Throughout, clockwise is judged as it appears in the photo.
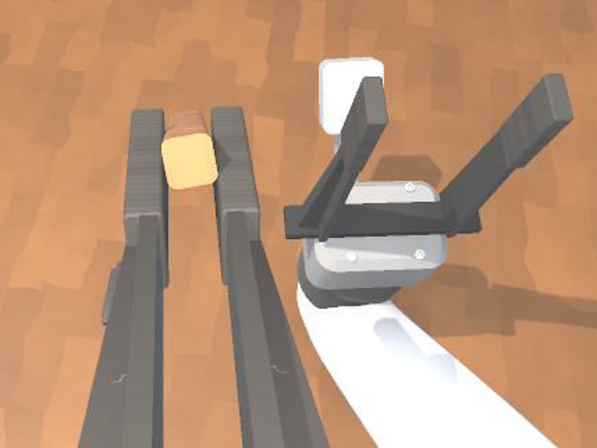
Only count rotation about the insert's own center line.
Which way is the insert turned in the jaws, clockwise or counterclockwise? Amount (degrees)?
Counterclockwise, 8°
